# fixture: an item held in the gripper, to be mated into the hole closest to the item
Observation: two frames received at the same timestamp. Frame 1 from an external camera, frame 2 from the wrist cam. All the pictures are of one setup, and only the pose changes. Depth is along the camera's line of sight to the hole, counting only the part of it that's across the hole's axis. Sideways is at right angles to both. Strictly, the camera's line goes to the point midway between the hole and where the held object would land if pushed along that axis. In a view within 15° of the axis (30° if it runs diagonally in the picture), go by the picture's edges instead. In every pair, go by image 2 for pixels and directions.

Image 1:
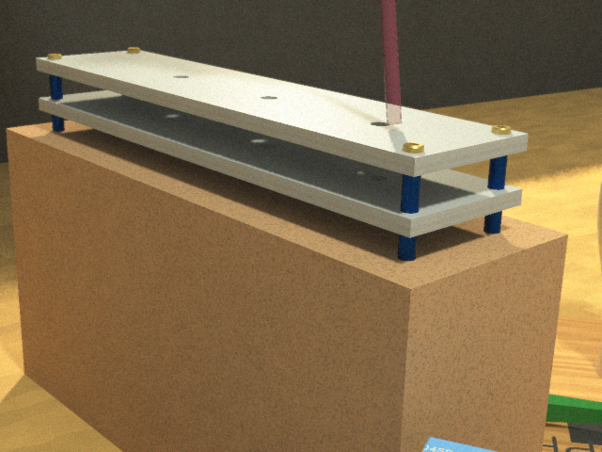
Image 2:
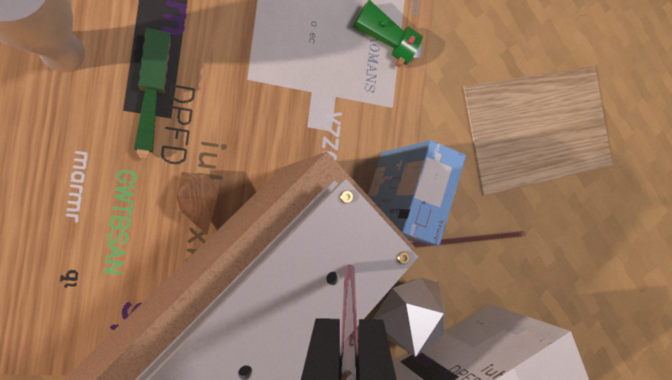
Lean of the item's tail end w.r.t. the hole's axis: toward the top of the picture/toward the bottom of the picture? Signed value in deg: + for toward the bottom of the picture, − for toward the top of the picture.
13

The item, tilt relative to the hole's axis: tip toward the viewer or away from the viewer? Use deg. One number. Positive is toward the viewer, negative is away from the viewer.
-15

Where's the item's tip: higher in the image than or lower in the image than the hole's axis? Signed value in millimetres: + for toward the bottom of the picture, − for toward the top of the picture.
-6.5

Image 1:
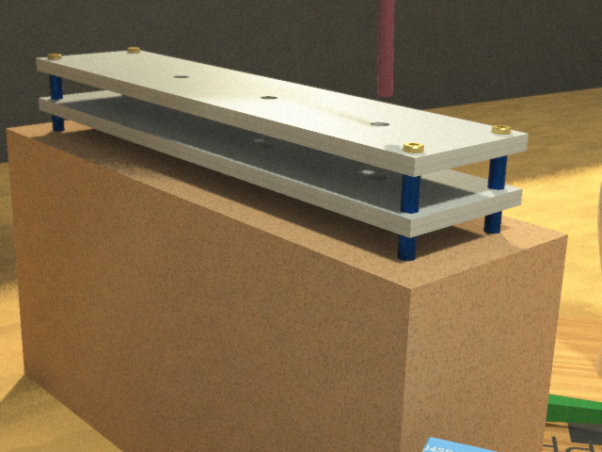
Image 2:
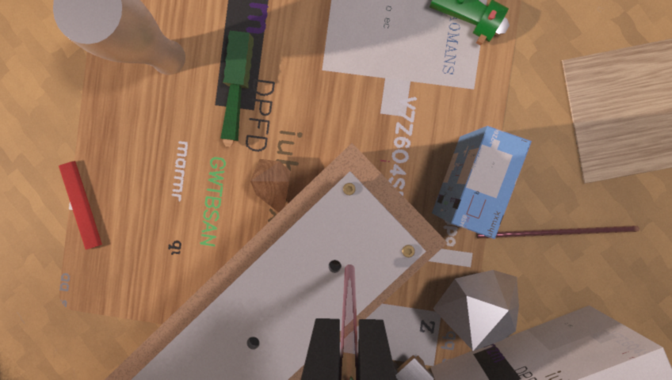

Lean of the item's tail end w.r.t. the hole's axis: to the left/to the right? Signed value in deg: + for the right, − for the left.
1

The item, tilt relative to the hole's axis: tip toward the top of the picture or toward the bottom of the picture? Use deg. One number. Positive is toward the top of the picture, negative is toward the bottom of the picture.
2

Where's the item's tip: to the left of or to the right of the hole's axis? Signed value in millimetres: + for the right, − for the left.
6.9

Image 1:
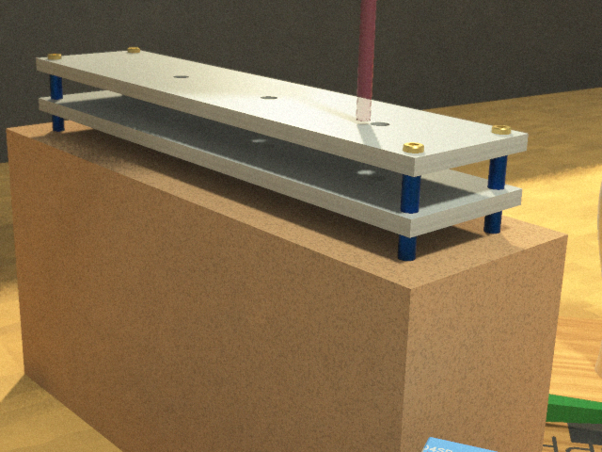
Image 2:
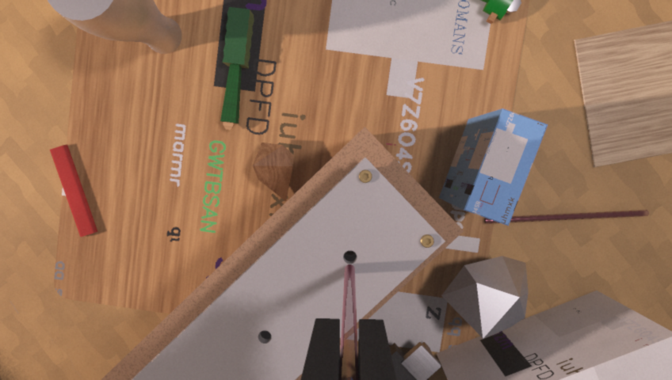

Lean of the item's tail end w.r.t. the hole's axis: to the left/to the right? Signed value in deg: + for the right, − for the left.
0

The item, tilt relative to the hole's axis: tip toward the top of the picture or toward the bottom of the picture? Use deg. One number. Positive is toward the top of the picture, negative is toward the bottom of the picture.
0

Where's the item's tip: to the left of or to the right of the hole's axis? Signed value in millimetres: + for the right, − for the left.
-0.1

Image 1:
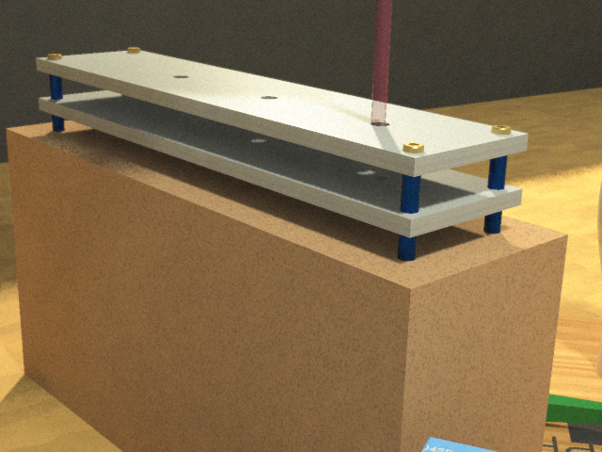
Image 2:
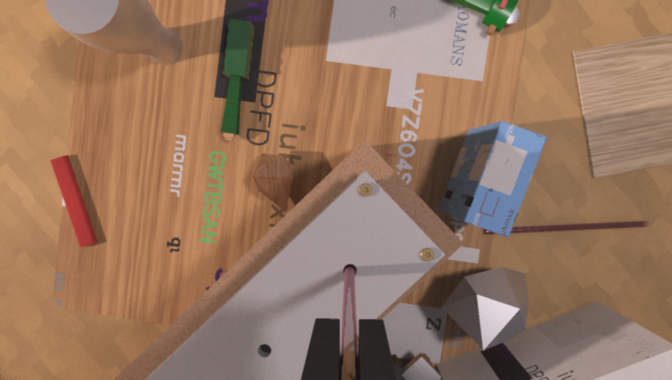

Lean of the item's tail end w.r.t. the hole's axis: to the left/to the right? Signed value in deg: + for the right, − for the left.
0

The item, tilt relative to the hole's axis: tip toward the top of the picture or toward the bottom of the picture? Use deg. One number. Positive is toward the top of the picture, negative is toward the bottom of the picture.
0

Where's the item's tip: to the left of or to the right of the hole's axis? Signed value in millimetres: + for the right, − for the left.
-0.2

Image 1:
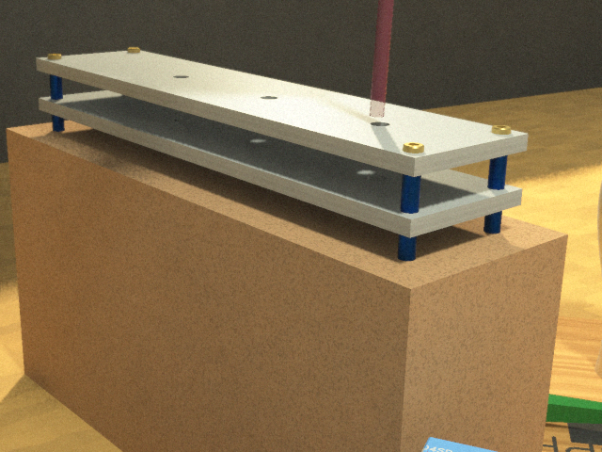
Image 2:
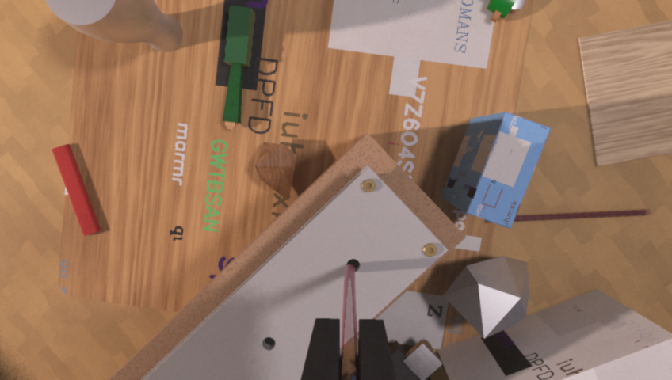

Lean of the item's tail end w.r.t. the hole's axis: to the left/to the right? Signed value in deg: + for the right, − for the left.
0

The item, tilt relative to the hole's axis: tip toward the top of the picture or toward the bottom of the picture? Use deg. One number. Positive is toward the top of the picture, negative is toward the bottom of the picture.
-2

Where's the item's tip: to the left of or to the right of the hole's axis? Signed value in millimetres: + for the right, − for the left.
-1.5
